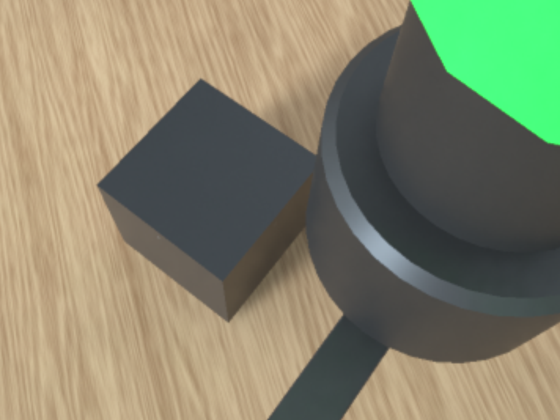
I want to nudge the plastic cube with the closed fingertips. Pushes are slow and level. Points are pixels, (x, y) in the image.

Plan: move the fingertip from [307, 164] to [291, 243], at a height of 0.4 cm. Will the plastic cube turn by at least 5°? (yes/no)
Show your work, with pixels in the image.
In the image, it goes mostly down.
The center of mass is at [214, 204]. Projected to the push's height, it's at [217, 226].
The push's line passes right of the center of mass.
Pushing down, right of the center of mass, turns it clockwise.
Answer: yes
